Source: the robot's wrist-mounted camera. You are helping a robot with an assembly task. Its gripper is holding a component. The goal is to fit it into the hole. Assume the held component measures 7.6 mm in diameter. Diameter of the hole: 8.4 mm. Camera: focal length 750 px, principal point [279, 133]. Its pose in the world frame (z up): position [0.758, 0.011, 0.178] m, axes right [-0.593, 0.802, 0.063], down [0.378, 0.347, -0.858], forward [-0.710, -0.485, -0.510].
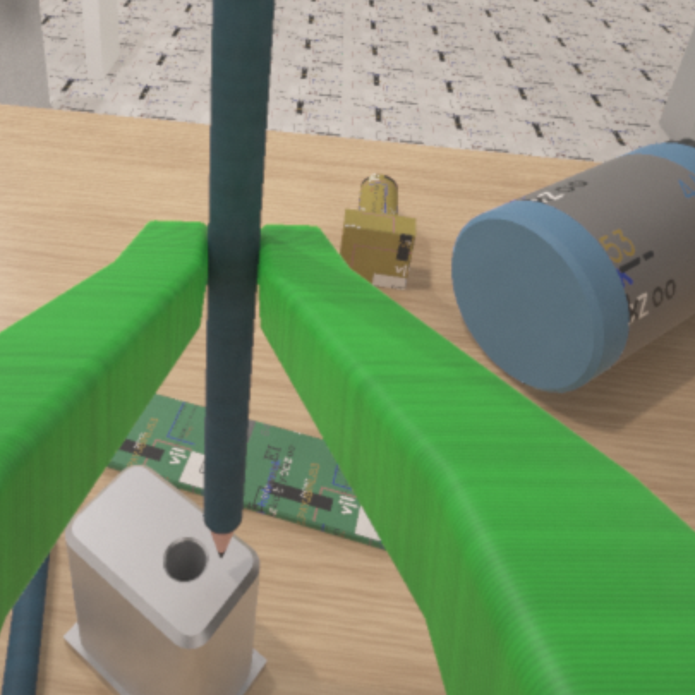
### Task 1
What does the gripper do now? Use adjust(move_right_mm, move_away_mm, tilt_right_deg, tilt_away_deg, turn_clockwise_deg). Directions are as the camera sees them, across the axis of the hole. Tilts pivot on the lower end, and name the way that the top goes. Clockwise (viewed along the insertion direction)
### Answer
adjust(-7.1, 2.6, 0, 0, 0)

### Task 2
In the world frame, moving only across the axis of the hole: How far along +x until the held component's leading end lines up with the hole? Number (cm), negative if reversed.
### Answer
0.26

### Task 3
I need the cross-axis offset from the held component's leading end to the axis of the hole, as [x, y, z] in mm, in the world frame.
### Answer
[2.6, -7.1, 0.0]

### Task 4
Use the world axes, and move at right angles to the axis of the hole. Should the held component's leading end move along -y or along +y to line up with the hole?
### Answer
-y

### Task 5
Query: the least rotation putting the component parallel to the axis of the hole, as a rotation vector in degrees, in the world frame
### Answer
[0, 0, 0]

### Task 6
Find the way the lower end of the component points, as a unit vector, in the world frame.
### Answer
[0.00, 0.00, -1.00]

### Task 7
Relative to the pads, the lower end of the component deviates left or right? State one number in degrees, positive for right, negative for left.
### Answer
0.0

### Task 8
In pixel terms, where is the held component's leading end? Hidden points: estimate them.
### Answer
[221, 556]

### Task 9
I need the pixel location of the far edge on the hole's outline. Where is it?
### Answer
[186, 539]

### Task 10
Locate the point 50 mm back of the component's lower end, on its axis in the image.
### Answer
[228, 383]

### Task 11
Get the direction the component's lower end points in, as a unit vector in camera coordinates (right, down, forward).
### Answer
[-0.06, 0.86, 0.51]

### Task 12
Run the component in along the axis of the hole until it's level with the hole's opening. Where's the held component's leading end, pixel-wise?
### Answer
[220, 571]
